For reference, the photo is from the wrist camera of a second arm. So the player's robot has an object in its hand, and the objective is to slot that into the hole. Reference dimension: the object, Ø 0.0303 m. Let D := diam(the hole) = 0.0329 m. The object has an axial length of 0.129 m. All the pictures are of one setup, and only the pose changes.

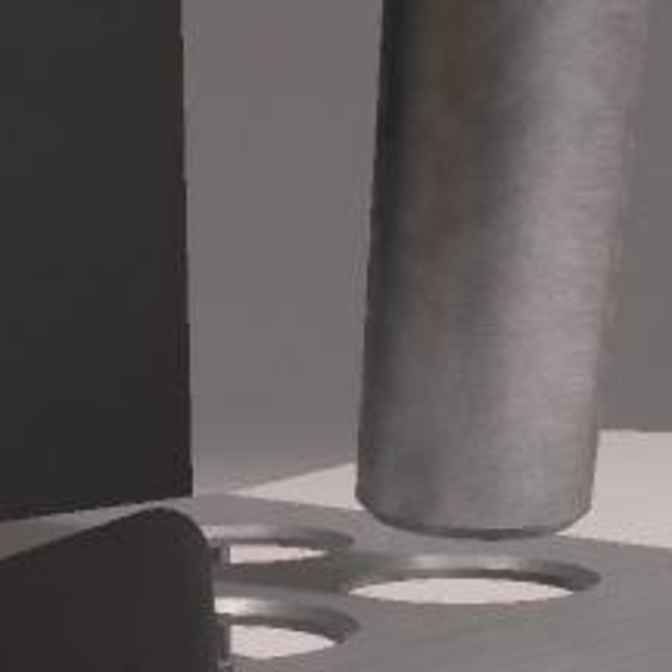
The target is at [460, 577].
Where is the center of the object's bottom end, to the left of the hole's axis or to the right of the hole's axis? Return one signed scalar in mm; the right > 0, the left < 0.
1
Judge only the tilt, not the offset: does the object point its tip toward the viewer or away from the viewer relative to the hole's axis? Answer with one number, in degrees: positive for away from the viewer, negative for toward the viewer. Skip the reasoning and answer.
6
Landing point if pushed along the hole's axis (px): [468, 584]

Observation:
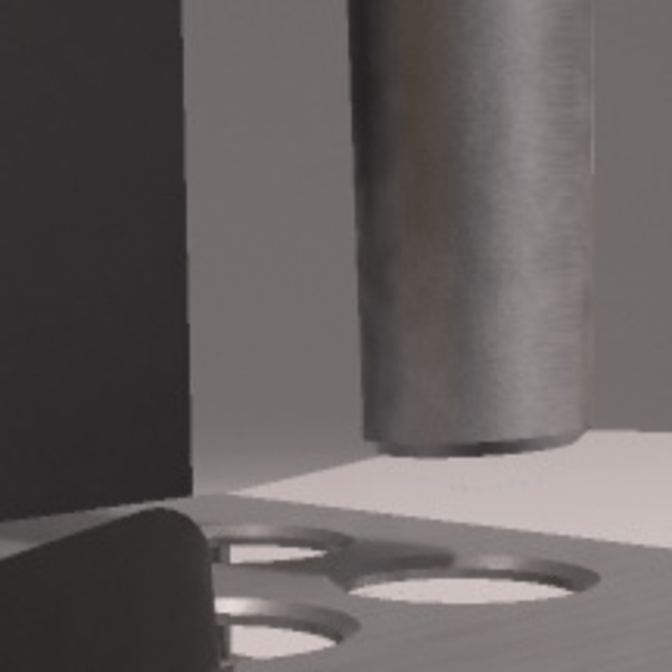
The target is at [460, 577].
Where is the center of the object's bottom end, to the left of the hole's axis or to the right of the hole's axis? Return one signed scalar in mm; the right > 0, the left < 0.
2
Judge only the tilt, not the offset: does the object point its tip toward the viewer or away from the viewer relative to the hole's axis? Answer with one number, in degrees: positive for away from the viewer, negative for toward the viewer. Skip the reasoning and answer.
0
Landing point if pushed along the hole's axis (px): [472, 570]

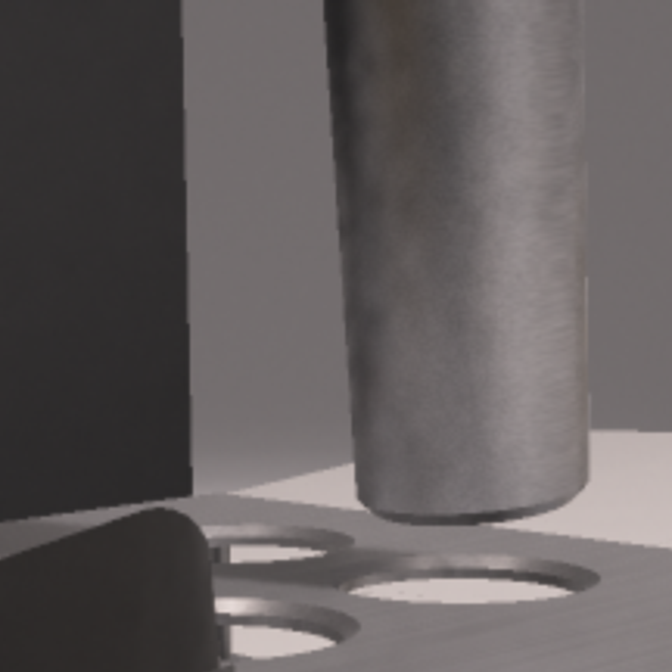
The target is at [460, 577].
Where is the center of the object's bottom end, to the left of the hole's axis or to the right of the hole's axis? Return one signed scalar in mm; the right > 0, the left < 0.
1
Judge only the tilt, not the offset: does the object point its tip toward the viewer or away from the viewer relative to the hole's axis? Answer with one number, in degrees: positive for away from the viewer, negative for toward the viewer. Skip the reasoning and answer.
5
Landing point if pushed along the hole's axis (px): [469, 579]

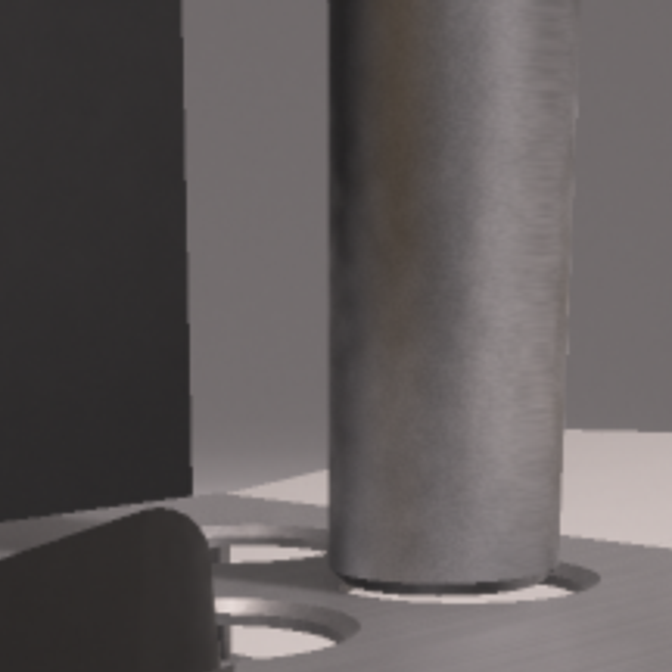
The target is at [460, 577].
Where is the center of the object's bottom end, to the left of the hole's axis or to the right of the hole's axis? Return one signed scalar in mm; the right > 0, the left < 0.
-2
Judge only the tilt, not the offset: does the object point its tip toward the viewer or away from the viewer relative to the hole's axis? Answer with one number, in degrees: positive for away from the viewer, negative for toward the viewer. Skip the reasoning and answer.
0
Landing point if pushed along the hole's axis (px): [442, 580]

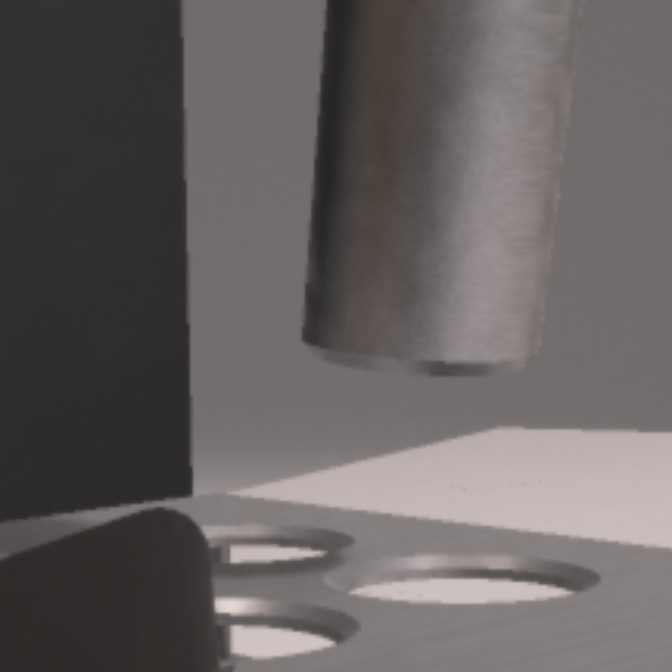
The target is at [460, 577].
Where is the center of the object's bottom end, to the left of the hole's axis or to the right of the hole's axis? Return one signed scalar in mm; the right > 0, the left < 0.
-6
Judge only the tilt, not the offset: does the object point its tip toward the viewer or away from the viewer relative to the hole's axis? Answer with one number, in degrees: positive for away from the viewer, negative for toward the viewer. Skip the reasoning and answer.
4
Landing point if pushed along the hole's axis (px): [413, 579]

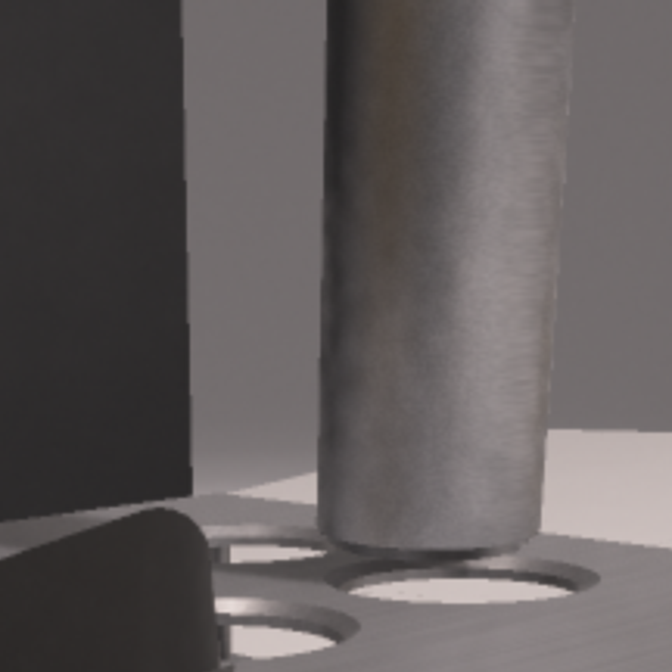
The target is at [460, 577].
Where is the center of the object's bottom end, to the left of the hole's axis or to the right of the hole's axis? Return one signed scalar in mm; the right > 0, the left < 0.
-5
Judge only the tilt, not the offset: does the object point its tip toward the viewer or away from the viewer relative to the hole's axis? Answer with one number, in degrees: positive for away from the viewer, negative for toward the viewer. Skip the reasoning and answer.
3
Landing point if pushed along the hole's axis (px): [426, 571]

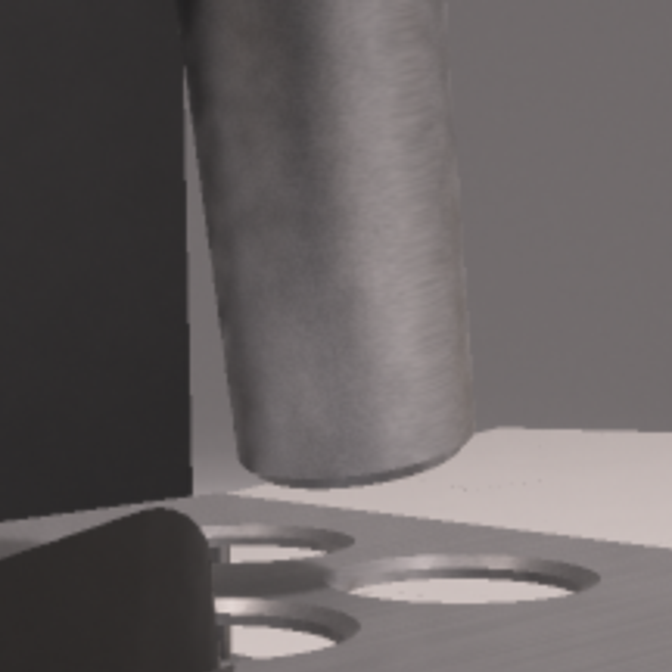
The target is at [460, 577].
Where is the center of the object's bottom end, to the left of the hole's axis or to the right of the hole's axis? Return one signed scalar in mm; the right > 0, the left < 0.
-14
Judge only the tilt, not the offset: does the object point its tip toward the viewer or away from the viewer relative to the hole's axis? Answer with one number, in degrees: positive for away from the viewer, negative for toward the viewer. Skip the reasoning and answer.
10
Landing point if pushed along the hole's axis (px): [356, 589]

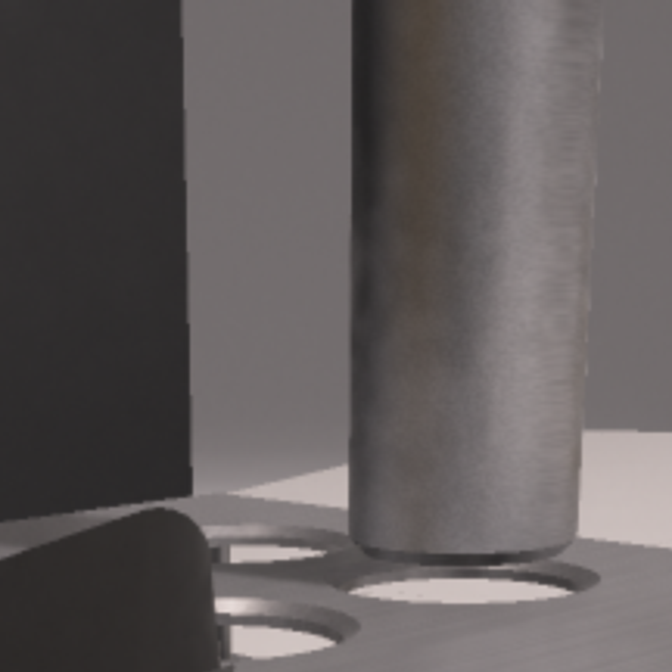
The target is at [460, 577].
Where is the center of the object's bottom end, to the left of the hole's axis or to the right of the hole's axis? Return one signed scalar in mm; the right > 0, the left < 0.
0
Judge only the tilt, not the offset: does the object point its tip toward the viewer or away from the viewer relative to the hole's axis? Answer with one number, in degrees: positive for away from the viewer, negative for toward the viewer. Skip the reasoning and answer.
0
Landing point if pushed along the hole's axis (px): [460, 577]
